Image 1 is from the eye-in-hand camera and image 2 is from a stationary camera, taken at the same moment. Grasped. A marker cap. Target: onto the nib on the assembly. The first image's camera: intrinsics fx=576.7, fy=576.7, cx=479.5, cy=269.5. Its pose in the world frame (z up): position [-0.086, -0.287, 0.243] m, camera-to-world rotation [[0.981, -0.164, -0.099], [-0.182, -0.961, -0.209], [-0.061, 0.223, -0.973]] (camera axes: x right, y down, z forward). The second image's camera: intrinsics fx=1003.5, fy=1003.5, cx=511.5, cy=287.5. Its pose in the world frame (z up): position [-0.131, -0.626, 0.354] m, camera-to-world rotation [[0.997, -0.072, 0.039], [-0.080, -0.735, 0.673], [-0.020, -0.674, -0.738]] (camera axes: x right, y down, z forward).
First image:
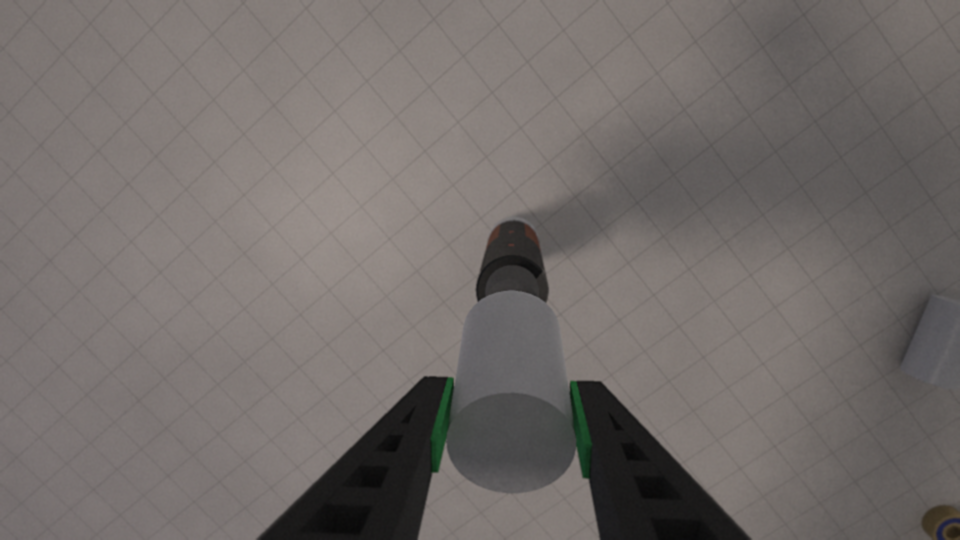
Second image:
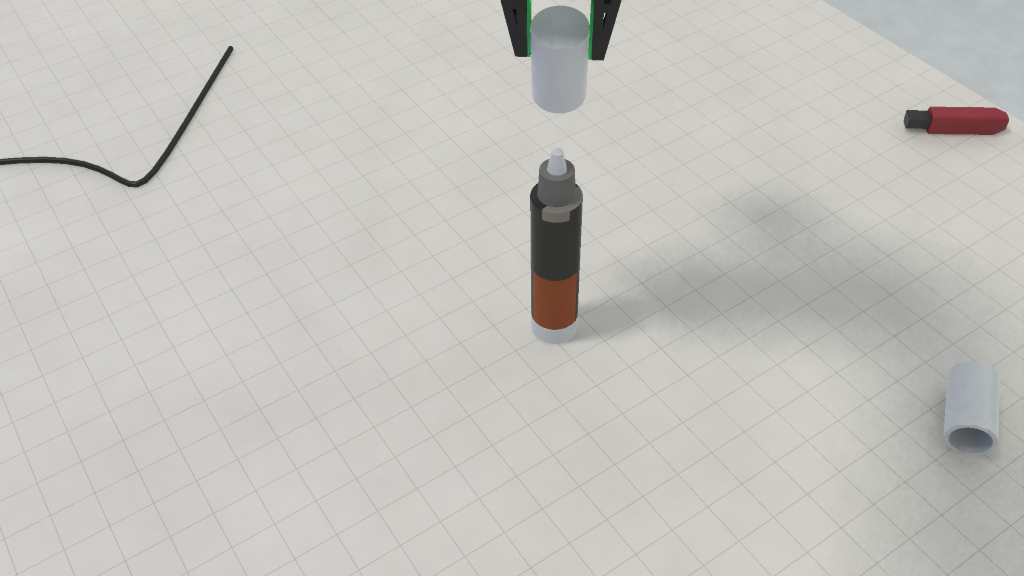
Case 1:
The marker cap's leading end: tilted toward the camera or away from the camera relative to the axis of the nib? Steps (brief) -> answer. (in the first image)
If it were straight, the marker cap would be seen about 19° from end-on
It's seen about 31° from end-on
Its back end leans 31 - 19 = 12° away from the camera, so its leading end points toward the camera
So: Toward
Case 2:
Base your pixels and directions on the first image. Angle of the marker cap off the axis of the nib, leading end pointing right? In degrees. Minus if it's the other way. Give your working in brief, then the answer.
Leading end at (511, 333)
30 mm back along its center line: (510, 431)
If it were straight, that would be at (509, 396)
The difference has a component of 1.9 px right
At about 6.3 px/mm, that's 1.9 / 6.3 = 0.3 mm
Its back end leans asin(0.3 / 30) = 1° that way, so its leading end points left
So: -1
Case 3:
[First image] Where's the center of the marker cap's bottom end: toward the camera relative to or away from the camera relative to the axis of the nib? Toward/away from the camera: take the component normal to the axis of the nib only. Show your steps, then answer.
The first image: leading end at (511, 333), nib at (511, 313)
The second image: leading end at (559, 92), nib at (557, 151)
Let g be the gap along the axis, d the offset away from the first image's camera, and s the offset to the right in the first image
s ≈ 0.1 mm
In the first image it looks 4.0 mm out along the axis: 0.3 g + 0.96 d = 4.0
In the second image it looks 21.5 mm out along the axis: 0.77 g - 0.64 d - 0.05 s = 21.5
Solving: g = 24.9 mm, d = -3.6 mm
So: Toward
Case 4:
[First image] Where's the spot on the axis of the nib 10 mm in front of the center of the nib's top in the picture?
(511, 326)
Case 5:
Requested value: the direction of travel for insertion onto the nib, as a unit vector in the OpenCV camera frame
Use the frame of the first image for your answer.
[0.06, -0.22, 0.97]
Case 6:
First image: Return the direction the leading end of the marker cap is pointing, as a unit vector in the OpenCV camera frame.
[0.05, -0.43, 0.90]
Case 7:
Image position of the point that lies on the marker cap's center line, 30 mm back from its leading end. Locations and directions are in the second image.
(559, 34)
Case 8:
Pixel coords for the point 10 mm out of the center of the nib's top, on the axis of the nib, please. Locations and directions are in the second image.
(557, 131)
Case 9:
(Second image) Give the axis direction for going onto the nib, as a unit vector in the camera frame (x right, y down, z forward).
[0.02, 0.67, 0.74]
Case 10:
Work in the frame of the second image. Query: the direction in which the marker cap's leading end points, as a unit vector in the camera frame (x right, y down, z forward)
[0.03, 0.50, 0.86]
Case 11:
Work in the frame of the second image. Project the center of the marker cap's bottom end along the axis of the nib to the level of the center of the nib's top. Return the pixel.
(558, 145)
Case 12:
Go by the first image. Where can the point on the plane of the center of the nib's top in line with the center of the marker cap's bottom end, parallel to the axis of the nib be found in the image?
(512, 300)
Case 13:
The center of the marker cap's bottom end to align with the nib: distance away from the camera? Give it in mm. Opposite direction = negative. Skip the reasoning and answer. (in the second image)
-3.6
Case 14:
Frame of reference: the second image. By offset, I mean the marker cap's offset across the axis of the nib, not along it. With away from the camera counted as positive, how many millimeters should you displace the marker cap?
-3.6 mm
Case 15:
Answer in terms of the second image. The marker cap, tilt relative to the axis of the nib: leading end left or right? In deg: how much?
0°
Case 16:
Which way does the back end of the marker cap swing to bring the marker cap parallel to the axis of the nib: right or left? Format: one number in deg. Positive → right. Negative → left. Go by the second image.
0
